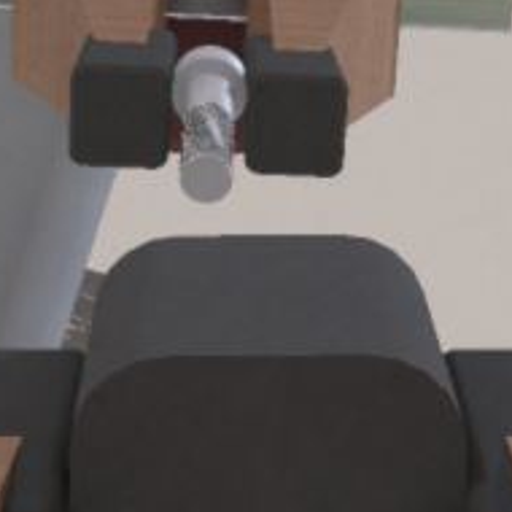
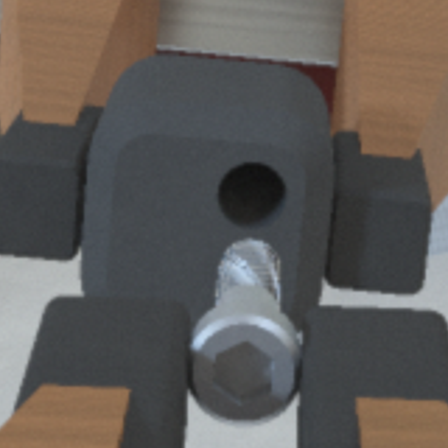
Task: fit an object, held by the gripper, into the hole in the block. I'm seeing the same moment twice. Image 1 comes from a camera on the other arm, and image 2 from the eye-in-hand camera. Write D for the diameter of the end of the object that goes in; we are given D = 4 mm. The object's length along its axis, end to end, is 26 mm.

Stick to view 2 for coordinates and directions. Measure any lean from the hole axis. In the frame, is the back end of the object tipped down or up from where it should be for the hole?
up
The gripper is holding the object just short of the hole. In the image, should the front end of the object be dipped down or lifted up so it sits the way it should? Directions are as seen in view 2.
up
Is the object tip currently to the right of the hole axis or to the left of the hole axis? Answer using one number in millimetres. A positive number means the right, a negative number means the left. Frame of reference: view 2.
0.2
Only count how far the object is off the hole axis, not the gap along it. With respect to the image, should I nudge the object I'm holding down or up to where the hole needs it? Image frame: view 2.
down
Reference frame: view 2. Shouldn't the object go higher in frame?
No
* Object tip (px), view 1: (205, 179)
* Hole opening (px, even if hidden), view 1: (203, 328)
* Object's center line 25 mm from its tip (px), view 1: (209, 83)
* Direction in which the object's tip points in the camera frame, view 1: [0.01, 0.39, -0.92]
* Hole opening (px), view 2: (252, 195)
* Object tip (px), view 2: (250, 268)
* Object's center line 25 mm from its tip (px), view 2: (243, 369)
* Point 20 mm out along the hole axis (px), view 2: (248, 266)
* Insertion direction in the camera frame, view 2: [0.03, -0.27, 0.96]
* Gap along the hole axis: 26.9 mm
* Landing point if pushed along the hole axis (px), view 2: (254, 173)
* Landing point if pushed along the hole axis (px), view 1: (202, 299)
